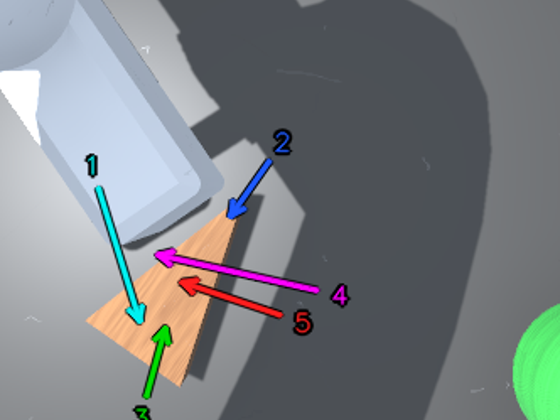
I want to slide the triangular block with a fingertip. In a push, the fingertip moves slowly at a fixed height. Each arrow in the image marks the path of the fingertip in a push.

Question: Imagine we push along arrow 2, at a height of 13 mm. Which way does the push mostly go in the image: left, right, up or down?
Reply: down

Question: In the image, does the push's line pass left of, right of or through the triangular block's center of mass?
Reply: Through it

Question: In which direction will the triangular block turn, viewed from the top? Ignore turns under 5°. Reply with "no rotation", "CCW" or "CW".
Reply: no rotation
